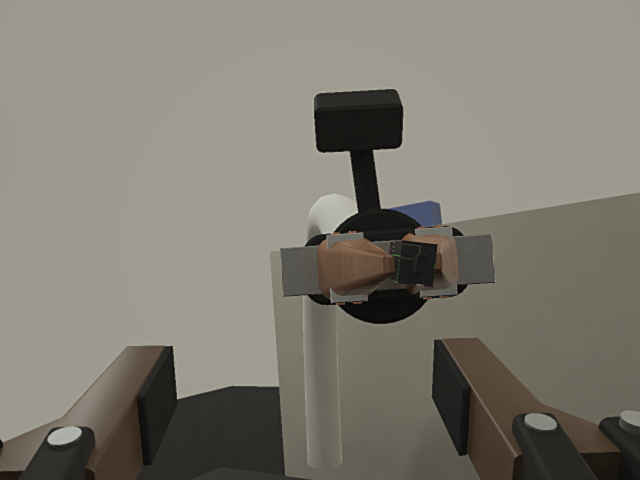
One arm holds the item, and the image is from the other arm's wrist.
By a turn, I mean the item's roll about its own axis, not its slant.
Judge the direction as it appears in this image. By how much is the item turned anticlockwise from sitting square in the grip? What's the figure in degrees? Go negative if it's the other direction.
-10.5
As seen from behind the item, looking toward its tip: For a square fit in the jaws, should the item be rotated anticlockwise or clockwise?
clockwise
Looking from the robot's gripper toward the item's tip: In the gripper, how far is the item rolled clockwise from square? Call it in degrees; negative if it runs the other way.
-10.5
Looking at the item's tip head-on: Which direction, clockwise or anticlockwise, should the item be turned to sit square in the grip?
anticlockwise
